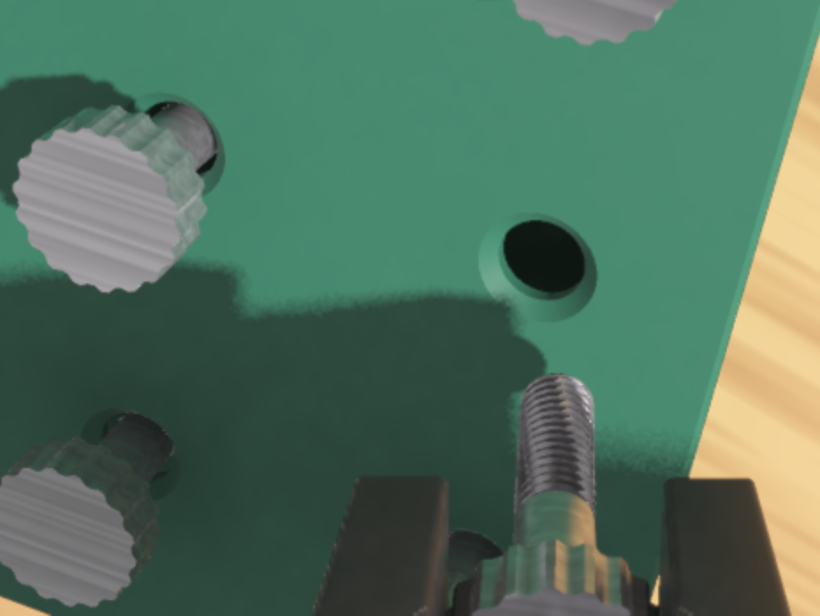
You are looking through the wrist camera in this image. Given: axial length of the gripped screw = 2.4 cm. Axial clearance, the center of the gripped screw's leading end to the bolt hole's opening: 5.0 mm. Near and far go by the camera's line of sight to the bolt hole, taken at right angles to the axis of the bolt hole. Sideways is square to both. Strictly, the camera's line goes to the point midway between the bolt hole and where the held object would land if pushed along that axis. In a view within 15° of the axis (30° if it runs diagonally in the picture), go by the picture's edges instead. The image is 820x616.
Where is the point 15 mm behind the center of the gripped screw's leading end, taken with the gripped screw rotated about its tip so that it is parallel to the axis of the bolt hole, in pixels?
(487, 551)

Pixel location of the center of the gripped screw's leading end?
(556, 402)

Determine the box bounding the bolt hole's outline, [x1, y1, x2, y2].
[493, 227, 581, 308]

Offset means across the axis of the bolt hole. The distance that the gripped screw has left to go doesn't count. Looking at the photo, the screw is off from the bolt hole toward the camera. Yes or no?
No

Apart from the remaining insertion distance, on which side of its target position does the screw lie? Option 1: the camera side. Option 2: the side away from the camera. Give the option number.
2

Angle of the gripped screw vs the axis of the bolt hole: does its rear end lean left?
No

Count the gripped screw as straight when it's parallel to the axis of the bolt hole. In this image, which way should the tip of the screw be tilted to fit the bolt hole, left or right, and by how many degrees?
Right, 14 degrees

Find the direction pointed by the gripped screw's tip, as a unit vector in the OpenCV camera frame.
[-0.04, -0.35, 0.94]

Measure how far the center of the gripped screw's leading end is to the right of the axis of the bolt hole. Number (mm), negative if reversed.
5.3

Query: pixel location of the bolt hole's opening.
(537, 268)

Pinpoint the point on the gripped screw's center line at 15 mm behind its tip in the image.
(553, 559)

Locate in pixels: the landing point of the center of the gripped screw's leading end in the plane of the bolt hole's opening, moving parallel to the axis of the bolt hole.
(576, 361)

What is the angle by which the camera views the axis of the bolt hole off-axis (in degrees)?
34 degrees

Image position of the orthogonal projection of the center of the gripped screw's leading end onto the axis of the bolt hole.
(516, 306)
